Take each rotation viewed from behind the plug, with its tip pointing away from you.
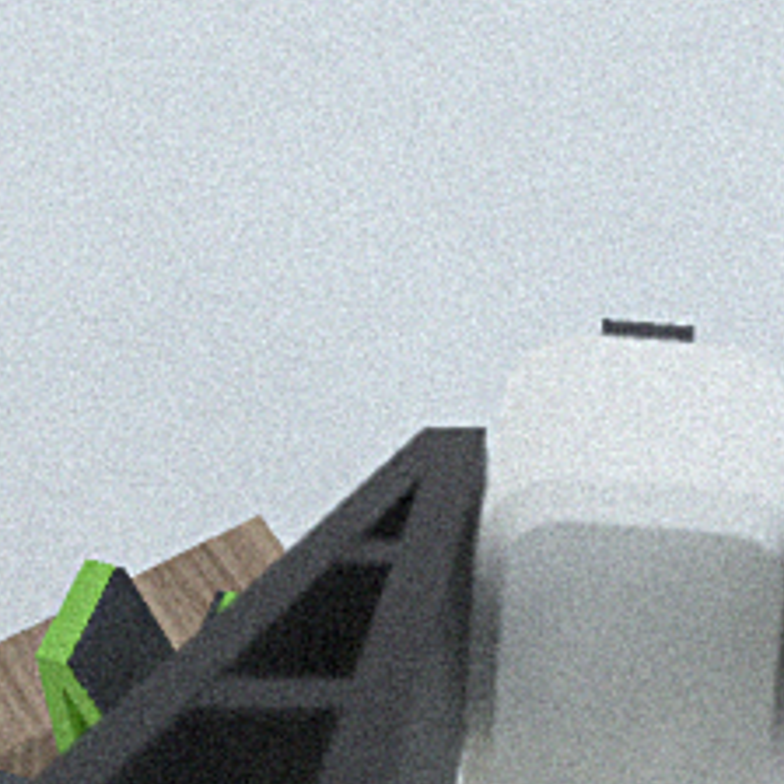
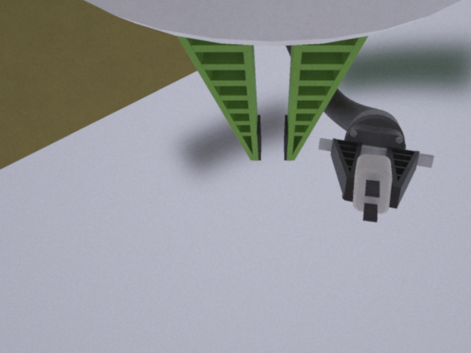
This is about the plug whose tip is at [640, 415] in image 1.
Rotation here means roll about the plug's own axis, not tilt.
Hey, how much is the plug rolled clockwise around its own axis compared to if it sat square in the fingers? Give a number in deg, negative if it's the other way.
5

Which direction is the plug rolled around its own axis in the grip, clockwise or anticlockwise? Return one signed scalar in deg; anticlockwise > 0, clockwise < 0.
-5
